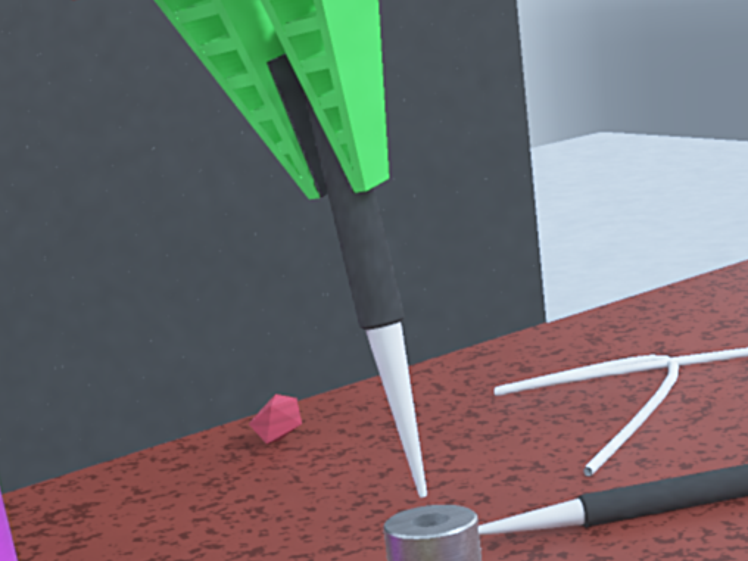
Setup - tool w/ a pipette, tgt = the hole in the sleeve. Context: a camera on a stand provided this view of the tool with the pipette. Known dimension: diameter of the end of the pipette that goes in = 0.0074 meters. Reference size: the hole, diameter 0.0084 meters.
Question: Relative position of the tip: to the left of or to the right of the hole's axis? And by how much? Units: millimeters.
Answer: Left, 1 mm
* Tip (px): [423, 495]
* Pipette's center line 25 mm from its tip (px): [396, 382]
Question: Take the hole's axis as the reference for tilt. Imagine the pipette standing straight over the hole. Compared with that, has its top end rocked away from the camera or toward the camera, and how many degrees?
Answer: Away from the camera, 8 degrees.
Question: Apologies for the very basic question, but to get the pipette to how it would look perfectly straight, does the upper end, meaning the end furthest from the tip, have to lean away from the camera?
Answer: No
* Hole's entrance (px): [430, 520]
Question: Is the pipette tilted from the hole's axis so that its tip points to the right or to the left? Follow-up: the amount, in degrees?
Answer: Right, 7 deg
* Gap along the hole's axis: 5 mm
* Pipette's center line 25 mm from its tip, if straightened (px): [410, 383]
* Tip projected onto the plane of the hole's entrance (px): [425, 520]
